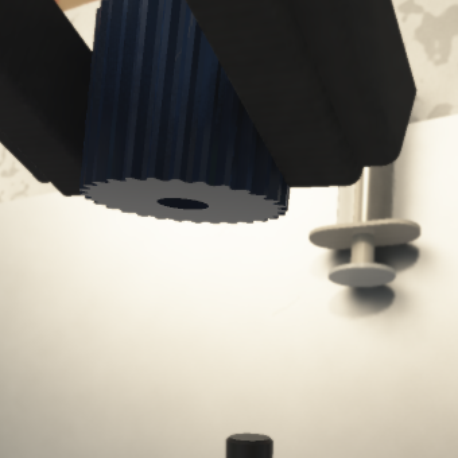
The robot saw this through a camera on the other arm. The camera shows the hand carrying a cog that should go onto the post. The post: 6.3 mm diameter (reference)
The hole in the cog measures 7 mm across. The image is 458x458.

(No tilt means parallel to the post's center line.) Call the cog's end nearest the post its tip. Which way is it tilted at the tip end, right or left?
left
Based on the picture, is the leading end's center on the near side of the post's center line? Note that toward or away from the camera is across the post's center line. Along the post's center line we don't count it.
no
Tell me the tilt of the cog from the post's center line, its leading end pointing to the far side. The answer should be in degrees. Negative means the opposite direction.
-5.1
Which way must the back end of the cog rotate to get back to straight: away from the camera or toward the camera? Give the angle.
Toward the camera, 5.1°
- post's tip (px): (249, 437)
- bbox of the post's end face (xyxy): [229, 433, 270, 440]
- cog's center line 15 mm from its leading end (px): (195, 87)
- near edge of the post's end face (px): (250, 440)
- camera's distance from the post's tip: 10.3 cm
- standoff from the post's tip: 30 mm
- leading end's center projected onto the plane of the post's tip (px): (180, 429)
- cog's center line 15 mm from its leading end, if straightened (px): (184, 84)
